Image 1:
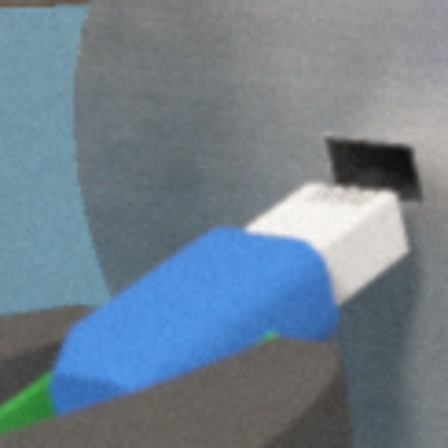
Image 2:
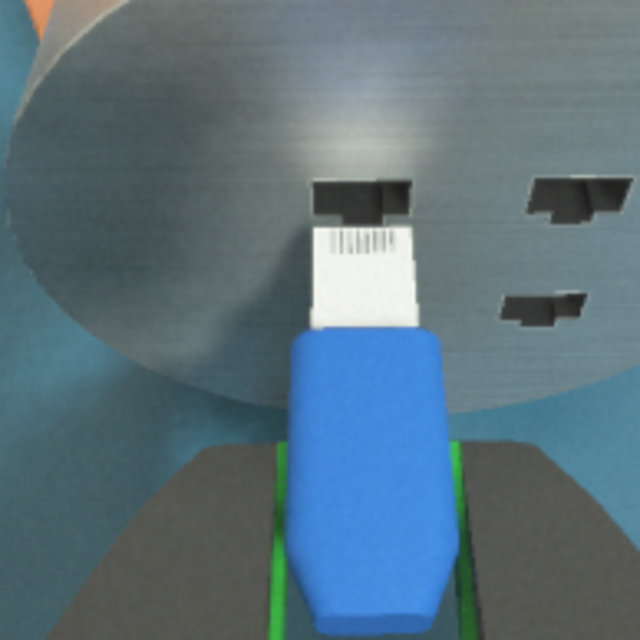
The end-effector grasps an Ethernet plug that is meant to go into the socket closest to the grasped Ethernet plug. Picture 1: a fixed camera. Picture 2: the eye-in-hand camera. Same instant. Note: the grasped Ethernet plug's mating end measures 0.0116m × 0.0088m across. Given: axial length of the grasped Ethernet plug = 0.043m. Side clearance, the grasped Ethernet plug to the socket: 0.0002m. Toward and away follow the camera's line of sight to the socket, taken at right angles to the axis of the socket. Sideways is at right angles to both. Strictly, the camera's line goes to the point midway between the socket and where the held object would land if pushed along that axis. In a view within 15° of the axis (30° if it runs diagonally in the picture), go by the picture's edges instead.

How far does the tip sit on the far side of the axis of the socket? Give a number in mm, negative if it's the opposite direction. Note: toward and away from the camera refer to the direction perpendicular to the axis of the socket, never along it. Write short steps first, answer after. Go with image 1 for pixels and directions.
Image 1: tip at [359, 216], socket at [374, 169]
Image 2: tip at [361, 242], socket at [361, 198]
Let g be the gap along the axis, d the offset away from image 1's camera, and s the offset downward in image 1
s ≈ 3.1 mm
In image 1 it looks 4.2 mm out along the axis: 0.71 g + 0.7 d - 0.01 s = 4.2
In image 2 it looks -0.1 mm across the axis (right is positive): -0.85 d + 0.53 s = -0.1
Solving: g = 3.9 mm, d = 2.1 mm
So: 2.1
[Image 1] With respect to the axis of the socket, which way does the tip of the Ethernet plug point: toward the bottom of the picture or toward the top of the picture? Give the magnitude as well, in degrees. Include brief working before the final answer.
Tip at [359, 216]
30 mm back along its center line: [181, 348]
If it were straight, that would be at [180, 349]
The difference has a component of 0.4 px toward the top of the picture
At about 10.22 px/mm, that's 0.4 / 10.22 = 0.0 mm
Its tail end leans asin(0.0 / 30) = 0° that way
So: 0°
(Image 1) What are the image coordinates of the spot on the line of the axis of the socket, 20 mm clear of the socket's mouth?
[260, 252]
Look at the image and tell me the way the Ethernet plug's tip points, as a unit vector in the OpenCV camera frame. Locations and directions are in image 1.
[0.51, -0.39, 0.76]
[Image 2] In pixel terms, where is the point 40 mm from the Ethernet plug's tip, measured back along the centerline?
[372, 590]
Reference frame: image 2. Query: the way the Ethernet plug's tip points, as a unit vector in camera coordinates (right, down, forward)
[-0.02, -0.77, 0.64]
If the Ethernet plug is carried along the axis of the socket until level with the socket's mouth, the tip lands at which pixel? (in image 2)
[361, 216]
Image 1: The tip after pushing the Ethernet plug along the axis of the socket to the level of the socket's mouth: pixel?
[380, 200]
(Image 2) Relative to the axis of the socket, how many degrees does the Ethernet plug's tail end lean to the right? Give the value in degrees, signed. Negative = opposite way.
0
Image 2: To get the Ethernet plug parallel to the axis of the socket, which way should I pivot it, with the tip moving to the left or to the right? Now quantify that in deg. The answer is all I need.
0°
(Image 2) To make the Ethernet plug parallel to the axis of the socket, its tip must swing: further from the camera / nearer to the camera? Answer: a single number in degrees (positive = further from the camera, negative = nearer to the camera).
0
